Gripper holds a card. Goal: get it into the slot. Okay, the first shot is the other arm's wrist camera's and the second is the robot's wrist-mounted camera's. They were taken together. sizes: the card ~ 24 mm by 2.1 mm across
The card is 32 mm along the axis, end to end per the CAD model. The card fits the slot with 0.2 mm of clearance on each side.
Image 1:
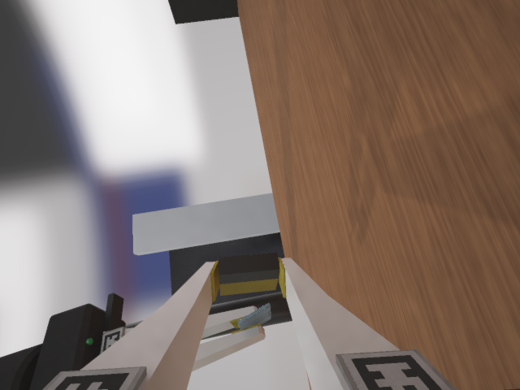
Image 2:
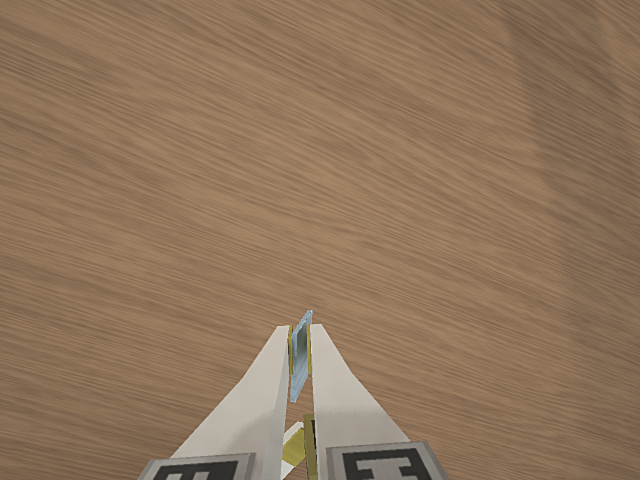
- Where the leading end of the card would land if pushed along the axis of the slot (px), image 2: (303, 433)
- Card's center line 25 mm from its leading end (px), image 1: (256, 323)
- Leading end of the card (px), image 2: (300, 385)
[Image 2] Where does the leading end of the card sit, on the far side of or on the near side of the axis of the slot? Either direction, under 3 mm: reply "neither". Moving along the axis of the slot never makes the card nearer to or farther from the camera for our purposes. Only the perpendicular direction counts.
Far side
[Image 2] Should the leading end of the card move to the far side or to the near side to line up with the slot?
Near side
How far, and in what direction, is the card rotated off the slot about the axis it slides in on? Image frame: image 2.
21 degrees clockwise
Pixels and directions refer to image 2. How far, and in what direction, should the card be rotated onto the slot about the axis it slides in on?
21 degrees counterclockwise
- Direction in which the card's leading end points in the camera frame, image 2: [-0.04, 0.98, 0.21]
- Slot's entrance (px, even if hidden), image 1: (247, 284)
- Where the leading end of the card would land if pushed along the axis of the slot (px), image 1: (257, 293)
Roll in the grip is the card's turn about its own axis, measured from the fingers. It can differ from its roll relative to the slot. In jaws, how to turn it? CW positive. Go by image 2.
-17°
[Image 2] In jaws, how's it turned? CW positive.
+17°
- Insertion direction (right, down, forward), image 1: [0.08, -0.70, -0.71]
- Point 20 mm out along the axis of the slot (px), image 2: (315, 408)
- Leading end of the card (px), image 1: (253, 313)
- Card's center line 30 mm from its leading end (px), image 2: (302, 324)
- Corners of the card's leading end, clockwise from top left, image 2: (305, 370), (309, 371), (295, 403), (290, 402)
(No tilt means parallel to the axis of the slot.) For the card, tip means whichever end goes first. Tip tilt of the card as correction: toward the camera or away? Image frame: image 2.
As correction, the tip should be tilted 8° away from the camera.
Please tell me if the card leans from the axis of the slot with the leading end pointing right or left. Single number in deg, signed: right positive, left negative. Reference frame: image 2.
-4
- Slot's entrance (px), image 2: (316, 440)
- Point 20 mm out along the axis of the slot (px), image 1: (245, 299)
